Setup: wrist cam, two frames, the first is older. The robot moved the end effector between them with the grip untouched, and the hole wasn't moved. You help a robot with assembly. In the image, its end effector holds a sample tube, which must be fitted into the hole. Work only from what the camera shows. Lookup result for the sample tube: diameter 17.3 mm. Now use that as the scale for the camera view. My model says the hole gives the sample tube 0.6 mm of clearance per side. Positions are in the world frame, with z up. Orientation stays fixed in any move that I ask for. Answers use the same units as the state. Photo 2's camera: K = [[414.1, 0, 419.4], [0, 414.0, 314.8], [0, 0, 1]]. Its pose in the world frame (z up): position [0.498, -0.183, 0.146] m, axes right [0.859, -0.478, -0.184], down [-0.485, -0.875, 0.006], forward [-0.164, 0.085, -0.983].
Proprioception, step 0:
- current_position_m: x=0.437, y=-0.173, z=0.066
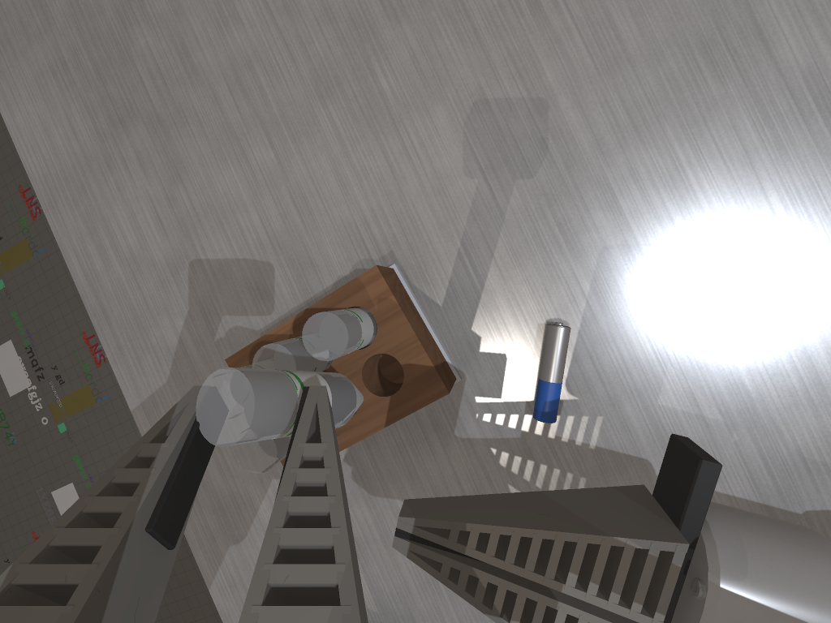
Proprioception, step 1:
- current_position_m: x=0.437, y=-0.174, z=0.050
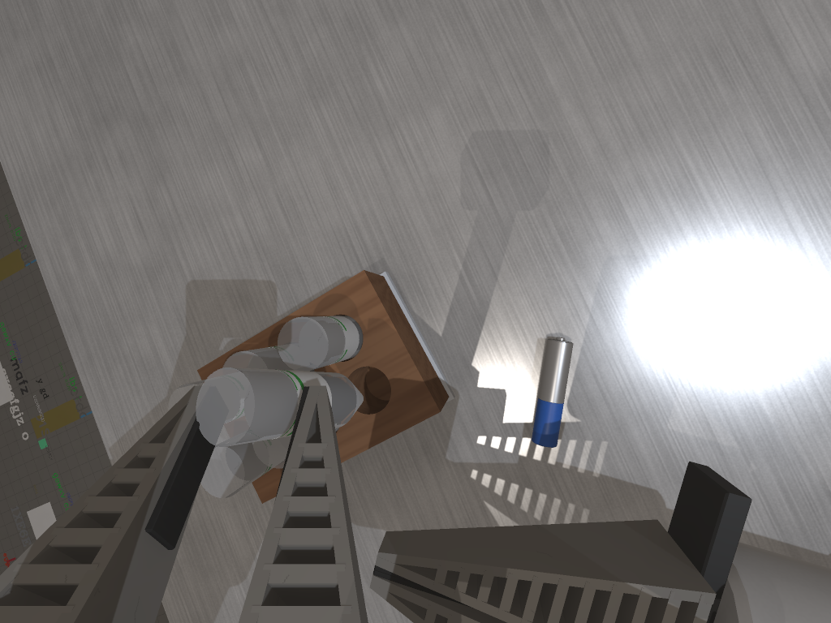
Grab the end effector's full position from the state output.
x=0.437, y=-0.174, z=0.050
